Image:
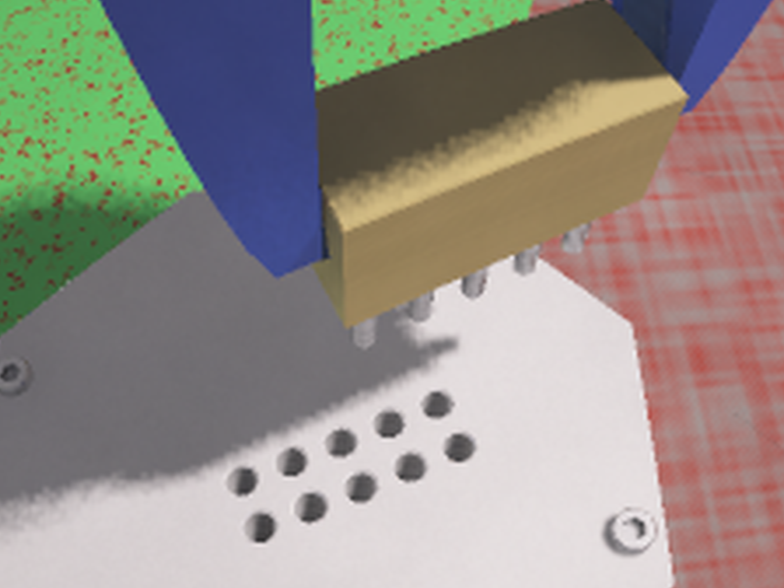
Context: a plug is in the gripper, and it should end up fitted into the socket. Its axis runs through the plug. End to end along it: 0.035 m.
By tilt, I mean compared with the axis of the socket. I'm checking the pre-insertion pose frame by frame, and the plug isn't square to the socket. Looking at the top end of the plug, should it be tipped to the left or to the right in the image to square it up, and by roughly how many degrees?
To the left, about 3°
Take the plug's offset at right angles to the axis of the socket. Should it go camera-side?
Yes.
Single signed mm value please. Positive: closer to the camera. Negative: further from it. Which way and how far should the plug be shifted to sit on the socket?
16.3
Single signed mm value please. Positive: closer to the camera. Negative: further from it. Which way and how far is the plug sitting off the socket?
-16.3
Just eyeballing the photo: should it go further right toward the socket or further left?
It should go further left.
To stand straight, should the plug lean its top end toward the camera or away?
away
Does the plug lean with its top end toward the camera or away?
toward
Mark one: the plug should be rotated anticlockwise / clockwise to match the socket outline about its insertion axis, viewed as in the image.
clockwise
